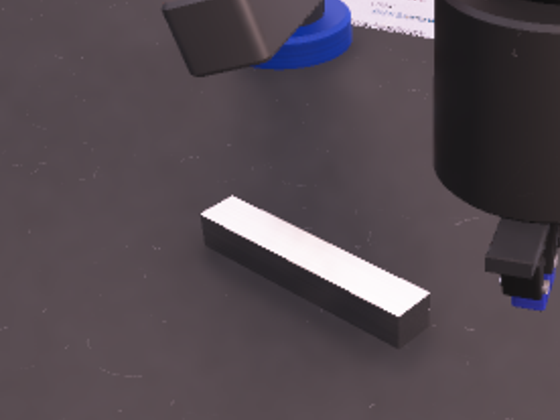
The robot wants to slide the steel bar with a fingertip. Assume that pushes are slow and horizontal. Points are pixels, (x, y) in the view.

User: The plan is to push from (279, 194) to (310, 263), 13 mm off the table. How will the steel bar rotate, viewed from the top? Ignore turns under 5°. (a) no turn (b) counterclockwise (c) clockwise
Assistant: b
